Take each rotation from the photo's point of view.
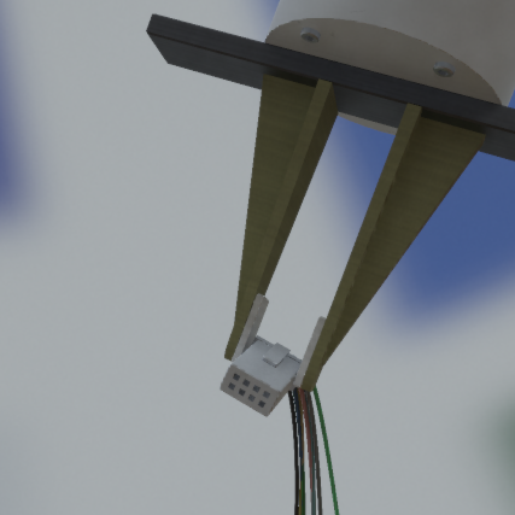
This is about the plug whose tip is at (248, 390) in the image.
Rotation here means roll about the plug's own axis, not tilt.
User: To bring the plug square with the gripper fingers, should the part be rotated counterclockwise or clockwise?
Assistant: Counterclockwise
